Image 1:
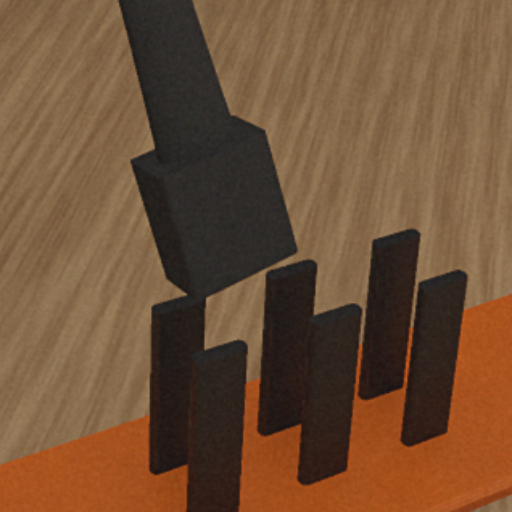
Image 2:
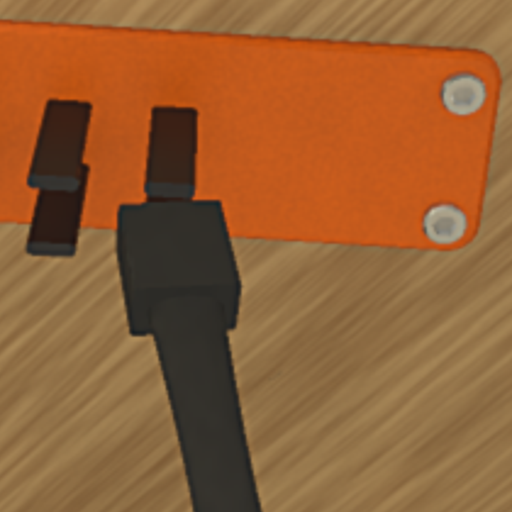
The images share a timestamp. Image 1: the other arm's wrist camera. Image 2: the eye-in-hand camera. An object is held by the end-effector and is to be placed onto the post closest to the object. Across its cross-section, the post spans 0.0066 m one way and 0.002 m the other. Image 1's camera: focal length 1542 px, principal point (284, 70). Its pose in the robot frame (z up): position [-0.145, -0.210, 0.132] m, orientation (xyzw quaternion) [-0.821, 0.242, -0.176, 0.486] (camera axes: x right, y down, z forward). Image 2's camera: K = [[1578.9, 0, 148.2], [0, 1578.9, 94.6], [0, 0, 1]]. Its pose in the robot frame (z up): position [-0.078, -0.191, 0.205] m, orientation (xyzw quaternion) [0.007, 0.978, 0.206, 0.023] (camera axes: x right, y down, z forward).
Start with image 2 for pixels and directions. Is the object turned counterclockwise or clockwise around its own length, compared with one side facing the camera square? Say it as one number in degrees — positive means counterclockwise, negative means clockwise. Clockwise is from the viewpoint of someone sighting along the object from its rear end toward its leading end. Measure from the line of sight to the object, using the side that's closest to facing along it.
-13
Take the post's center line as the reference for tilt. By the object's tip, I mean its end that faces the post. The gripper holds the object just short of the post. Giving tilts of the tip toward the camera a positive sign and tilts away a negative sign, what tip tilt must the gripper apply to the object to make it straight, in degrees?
-15°
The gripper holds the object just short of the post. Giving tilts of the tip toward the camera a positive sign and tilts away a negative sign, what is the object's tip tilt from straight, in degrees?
+15°
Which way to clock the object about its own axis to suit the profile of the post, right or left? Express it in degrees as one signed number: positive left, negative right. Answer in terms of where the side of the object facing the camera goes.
0
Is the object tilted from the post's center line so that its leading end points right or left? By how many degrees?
left, 11°
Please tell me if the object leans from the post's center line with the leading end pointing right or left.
left
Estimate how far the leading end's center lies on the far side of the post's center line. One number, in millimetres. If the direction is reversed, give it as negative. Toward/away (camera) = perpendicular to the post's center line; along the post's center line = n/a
-1.9
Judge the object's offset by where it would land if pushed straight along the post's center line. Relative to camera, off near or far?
Near
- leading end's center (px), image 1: (232, 266)
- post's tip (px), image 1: (219, 351)
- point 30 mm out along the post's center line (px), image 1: (230, 111)
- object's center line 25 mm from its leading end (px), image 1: (168, 46)
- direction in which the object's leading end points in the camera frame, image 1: [0.24, 0.91, 0.34]
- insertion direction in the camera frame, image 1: [-0.05, 0.88, 0.47]
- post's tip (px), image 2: (169, 190)
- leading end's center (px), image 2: (167, 223)
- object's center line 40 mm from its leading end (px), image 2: (225, 500)
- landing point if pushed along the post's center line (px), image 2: (170, 176)
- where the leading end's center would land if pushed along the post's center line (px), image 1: (228, 361)
